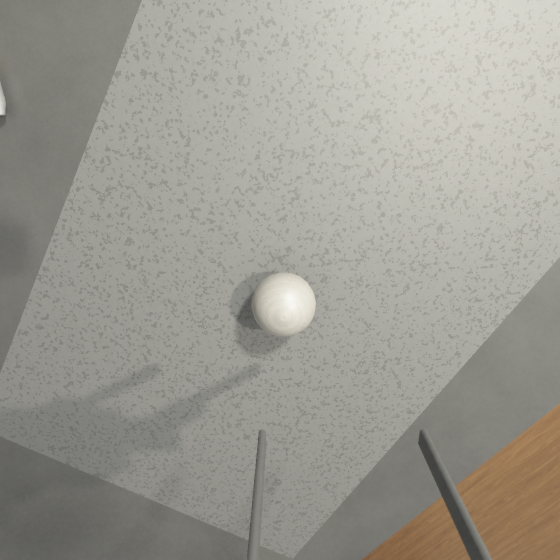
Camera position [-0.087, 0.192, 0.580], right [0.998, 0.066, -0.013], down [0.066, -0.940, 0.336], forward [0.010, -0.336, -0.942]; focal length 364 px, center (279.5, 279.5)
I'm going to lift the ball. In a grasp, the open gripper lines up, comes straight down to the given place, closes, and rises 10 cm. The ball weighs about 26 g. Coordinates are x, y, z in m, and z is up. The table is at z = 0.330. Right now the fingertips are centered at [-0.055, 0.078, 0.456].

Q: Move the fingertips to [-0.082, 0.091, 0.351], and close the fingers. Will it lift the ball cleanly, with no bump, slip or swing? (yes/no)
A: yes

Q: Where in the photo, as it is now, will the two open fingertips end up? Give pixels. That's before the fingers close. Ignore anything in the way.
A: [235, 306] and [330, 305]

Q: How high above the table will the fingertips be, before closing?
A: 0.021 m
